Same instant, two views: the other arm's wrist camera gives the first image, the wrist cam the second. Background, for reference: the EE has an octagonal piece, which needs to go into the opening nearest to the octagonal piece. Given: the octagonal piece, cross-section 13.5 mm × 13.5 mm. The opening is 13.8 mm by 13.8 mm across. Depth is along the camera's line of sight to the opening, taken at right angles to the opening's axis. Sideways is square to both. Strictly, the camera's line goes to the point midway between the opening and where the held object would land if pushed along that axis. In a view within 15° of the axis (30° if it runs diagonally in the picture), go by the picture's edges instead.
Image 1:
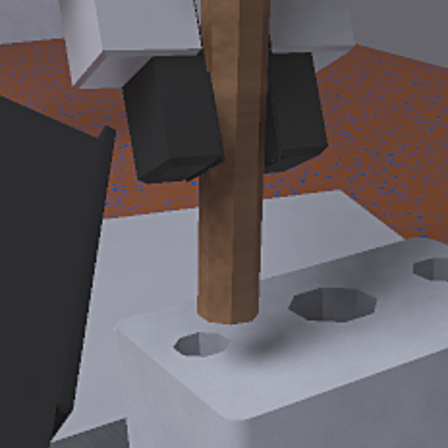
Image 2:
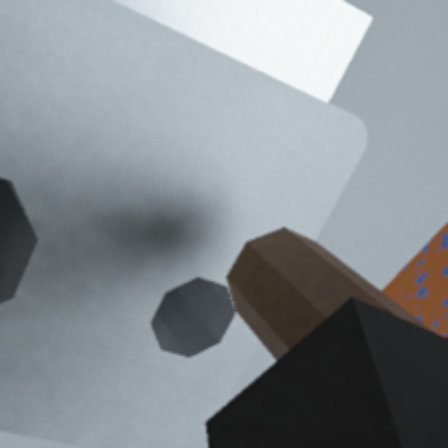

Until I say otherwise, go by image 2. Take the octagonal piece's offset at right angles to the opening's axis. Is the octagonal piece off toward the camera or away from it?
toward
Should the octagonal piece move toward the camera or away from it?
away
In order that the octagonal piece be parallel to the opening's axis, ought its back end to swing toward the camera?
no
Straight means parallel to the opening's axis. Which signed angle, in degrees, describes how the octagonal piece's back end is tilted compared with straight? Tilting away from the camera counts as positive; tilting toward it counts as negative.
-5°
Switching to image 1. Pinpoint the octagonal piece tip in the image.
[227, 313]
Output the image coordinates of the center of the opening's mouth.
[201, 344]
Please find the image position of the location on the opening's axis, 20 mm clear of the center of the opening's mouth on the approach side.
[195, 271]
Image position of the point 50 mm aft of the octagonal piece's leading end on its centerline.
[233, 99]
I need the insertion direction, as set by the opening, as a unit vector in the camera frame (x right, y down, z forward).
[0.08, 0.93, 0.37]
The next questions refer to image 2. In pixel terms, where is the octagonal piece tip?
[275, 276]
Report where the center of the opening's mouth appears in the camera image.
[193, 318]
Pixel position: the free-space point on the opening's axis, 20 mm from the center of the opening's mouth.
[250, 388]
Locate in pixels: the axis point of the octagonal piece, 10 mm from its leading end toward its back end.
[308, 308]
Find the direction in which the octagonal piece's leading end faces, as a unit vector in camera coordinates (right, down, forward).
[-0.17, -0.38, 0.91]
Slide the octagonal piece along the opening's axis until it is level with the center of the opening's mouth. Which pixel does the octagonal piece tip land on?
[232, 239]
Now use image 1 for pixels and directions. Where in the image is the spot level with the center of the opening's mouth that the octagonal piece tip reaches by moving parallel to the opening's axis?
[231, 364]
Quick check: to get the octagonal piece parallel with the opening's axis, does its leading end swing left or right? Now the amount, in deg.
right, 5°
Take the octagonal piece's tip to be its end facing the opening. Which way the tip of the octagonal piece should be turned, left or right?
It should be turned to the right.
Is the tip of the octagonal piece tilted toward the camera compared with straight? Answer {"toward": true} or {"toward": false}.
{"toward": true}
